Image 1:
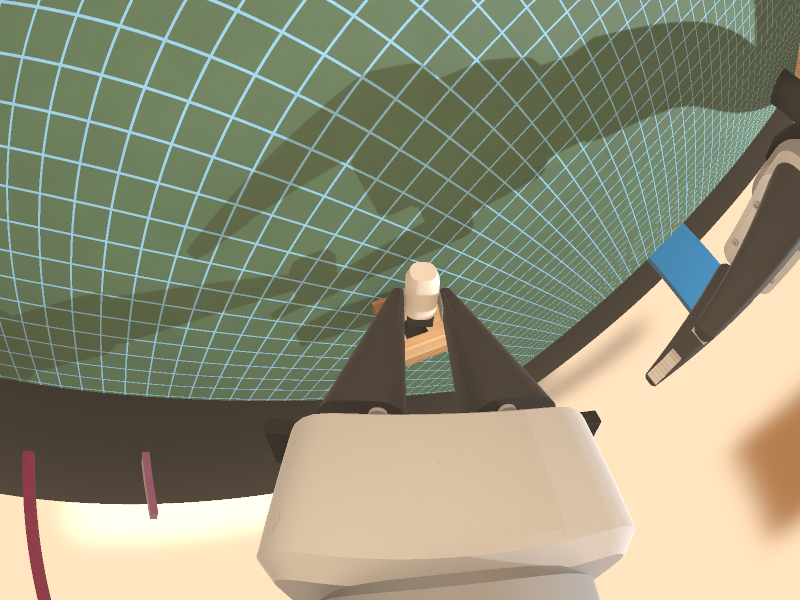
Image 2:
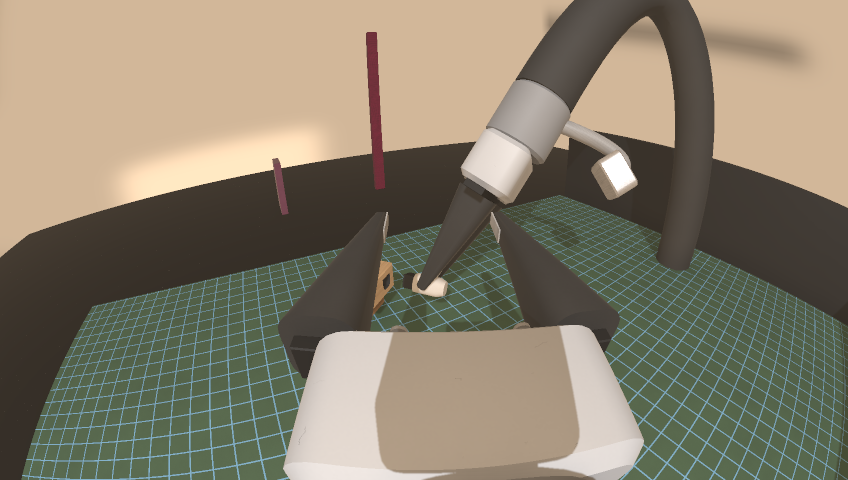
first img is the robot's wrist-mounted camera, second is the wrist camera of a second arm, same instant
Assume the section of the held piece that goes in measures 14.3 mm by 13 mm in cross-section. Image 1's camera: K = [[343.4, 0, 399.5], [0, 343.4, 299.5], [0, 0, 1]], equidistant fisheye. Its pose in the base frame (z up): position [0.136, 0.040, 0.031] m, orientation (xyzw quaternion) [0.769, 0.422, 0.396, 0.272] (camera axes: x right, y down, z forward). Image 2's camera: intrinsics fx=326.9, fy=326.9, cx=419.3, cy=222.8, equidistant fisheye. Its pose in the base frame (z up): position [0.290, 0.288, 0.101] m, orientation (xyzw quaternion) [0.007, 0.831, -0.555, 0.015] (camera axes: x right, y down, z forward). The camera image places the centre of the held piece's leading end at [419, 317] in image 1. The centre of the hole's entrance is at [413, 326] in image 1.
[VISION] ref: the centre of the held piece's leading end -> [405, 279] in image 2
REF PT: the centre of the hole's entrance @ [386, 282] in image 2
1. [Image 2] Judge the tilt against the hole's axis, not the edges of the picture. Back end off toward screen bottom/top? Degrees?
Toward screen bottom, 2°
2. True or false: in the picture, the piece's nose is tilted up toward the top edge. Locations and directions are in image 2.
True
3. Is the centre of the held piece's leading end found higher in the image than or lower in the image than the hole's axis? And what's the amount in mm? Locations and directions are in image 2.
higher, 6 mm
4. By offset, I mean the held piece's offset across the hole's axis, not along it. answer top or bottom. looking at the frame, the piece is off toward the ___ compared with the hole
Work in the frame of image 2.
top
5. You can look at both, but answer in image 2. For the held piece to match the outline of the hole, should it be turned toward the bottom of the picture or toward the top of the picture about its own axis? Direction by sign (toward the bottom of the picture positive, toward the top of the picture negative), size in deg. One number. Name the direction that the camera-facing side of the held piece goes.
22
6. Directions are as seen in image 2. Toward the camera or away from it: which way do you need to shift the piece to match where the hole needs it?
Away
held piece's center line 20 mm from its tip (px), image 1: [421, 296]
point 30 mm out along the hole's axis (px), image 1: [415, 299]
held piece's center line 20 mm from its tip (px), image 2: [425, 284]
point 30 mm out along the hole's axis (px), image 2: [415, 287]
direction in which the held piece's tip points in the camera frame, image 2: [-0.93, -0.16, 0.35]
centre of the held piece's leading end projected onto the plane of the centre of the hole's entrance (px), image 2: [386, 276]
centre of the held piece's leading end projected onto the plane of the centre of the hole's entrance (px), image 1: [417, 335]
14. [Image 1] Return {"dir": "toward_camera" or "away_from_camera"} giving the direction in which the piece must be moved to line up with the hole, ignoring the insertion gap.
{"dir": "away_from_camera"}
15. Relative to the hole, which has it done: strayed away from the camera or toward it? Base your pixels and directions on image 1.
toward
